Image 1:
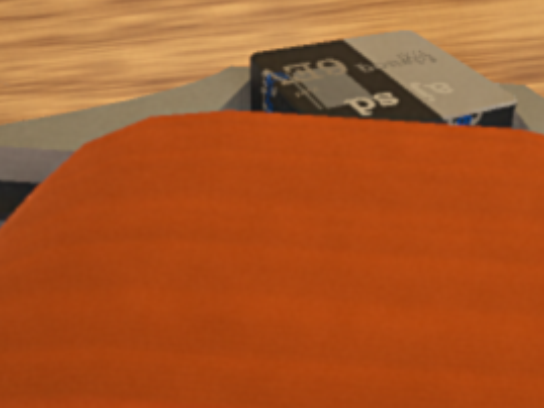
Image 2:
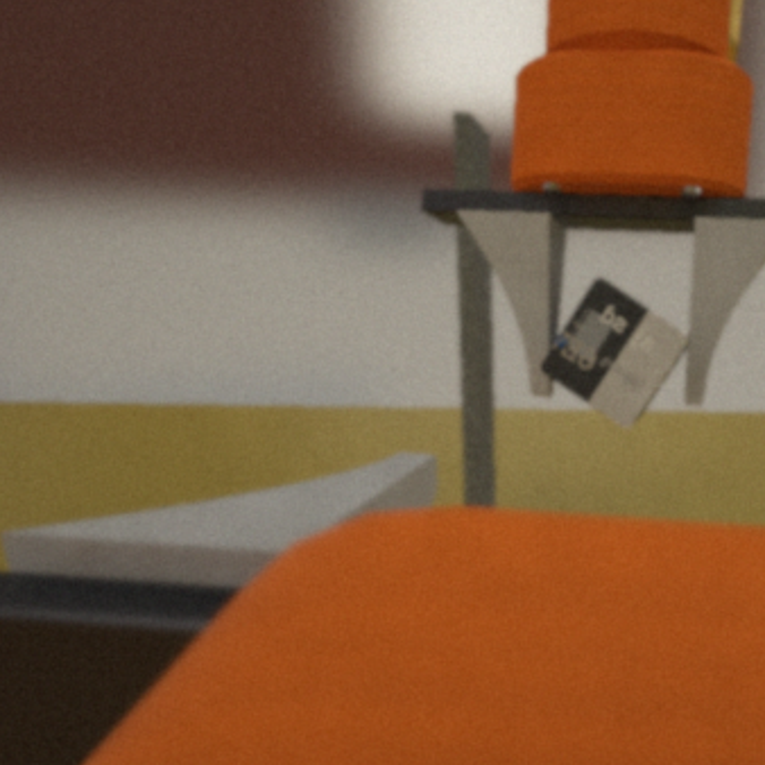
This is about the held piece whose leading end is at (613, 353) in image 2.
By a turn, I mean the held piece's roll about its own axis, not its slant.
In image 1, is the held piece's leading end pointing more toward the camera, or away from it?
Away
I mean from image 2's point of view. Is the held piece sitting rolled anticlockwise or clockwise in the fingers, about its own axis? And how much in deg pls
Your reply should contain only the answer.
31° clockwise
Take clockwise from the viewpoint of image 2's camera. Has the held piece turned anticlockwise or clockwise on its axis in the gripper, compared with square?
Clockwise
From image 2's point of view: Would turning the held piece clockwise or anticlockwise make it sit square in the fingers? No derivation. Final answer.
Anticlockwise
